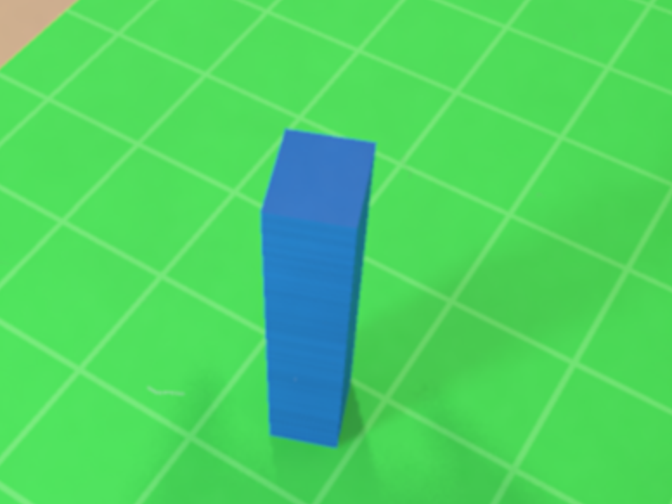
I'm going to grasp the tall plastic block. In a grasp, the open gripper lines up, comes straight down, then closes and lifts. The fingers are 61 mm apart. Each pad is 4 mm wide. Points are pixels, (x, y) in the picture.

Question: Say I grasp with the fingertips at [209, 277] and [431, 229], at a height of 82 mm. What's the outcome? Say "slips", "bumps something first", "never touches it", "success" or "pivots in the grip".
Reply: success
